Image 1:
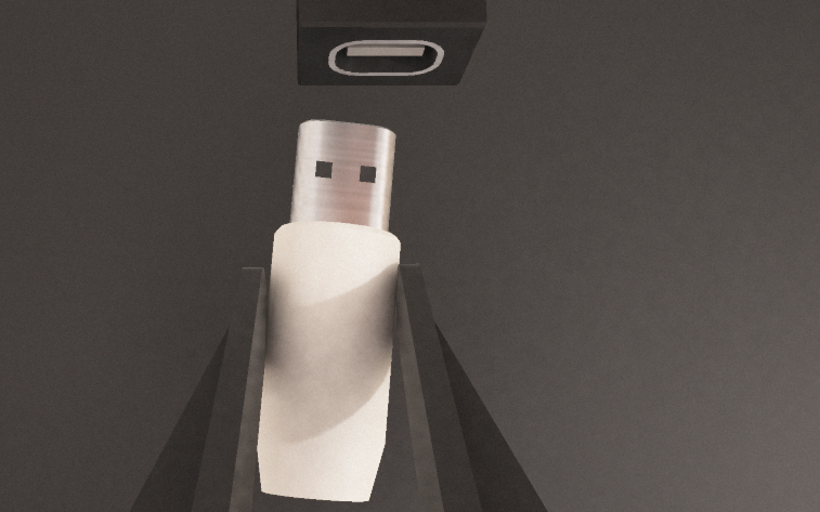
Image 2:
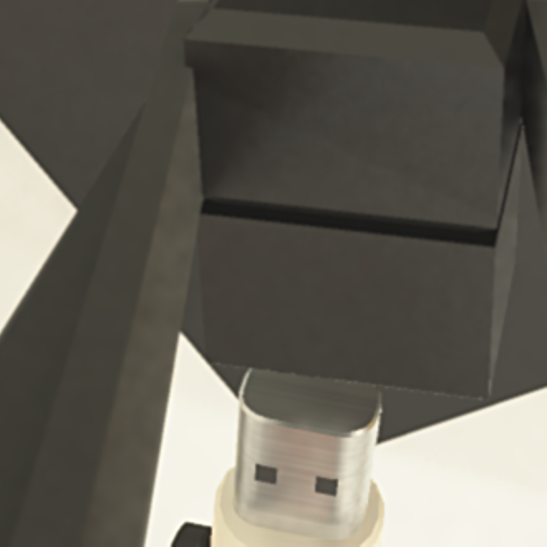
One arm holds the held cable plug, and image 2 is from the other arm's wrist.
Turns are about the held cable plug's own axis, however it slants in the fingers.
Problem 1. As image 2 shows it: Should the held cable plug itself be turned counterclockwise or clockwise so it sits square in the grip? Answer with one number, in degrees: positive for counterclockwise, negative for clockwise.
-5
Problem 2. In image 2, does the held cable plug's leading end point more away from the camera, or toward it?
toward
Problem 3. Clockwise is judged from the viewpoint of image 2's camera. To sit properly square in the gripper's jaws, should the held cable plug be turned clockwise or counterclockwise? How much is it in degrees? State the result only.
clockwise, 5 deg
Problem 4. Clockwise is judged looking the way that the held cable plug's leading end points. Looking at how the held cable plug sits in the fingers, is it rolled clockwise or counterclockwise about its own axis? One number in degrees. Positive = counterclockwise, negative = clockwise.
-5
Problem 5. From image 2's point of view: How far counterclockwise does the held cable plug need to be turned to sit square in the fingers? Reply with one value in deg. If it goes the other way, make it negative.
-5
